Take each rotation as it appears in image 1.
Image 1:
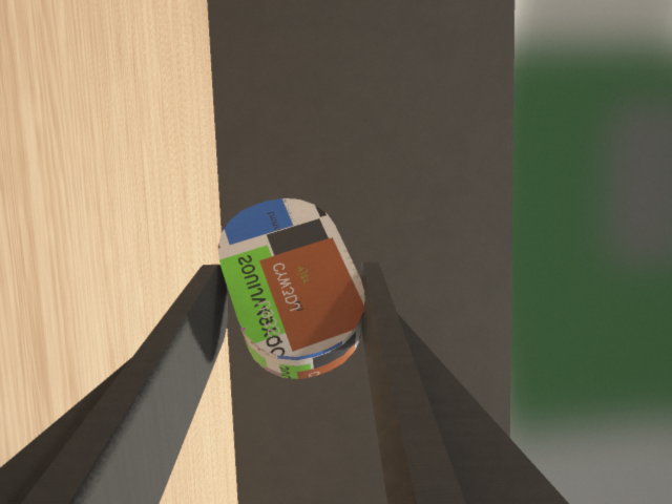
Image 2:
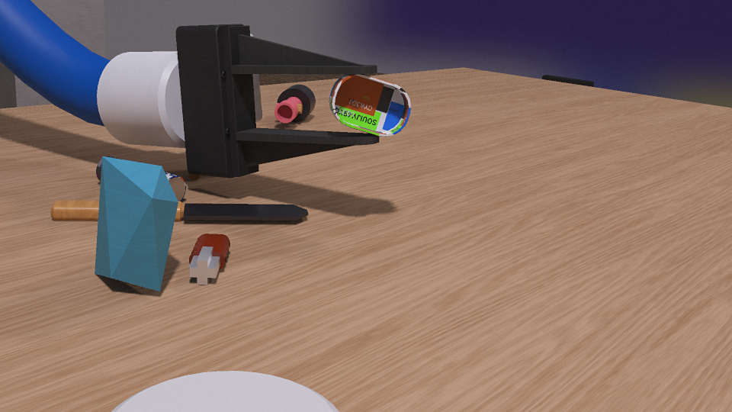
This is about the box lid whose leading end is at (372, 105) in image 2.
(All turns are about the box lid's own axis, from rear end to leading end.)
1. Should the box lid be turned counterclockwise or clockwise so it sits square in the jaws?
Clockwise
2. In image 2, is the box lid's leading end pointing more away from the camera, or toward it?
Toward
